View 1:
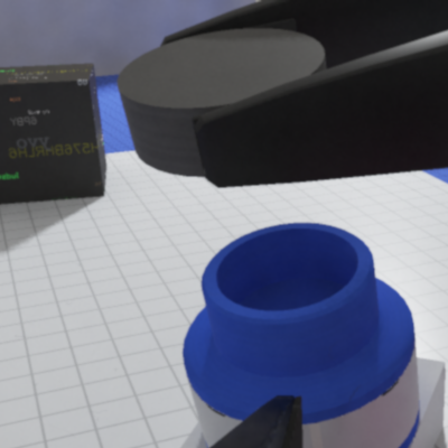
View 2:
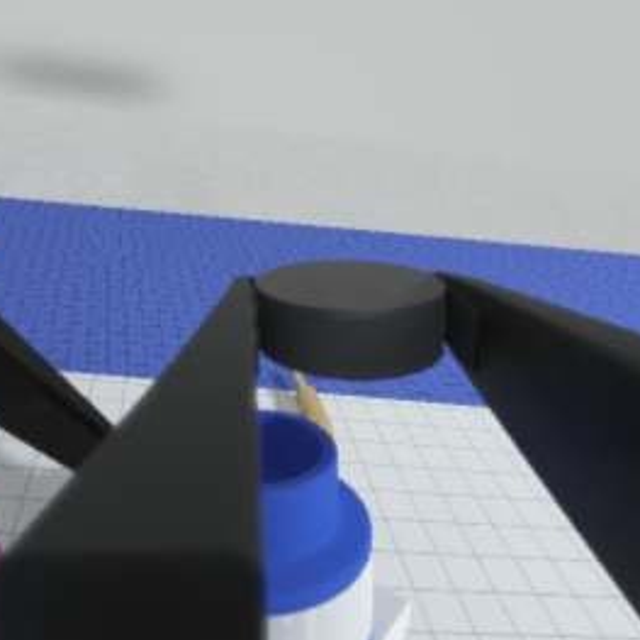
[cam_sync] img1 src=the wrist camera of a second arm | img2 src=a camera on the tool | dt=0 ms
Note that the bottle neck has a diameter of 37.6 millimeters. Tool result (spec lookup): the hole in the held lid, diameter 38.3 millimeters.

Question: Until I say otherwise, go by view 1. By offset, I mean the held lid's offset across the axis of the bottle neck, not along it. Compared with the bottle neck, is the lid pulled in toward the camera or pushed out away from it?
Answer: Pushed out
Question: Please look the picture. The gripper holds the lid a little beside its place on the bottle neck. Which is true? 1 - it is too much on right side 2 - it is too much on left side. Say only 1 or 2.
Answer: 2
